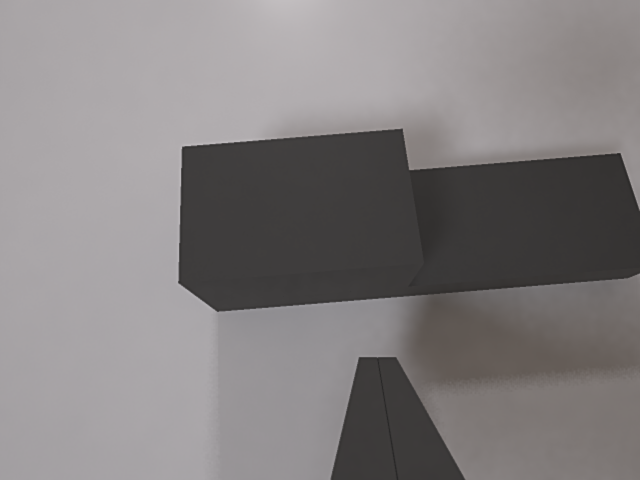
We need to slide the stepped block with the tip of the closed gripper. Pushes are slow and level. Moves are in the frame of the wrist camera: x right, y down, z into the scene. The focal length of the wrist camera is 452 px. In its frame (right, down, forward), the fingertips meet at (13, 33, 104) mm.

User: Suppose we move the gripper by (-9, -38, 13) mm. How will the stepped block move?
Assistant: It slides, and turns clockwise by about 15° (seen from above).

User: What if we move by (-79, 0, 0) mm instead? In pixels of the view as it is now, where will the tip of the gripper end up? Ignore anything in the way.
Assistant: (31, 381)

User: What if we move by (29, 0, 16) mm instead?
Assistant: (477, 362)

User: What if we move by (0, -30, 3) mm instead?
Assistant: (373, 251)

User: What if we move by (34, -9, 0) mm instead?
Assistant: (522, 344)

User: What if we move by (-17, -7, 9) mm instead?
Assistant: (302, 343)

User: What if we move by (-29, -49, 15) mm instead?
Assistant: (258, 179)
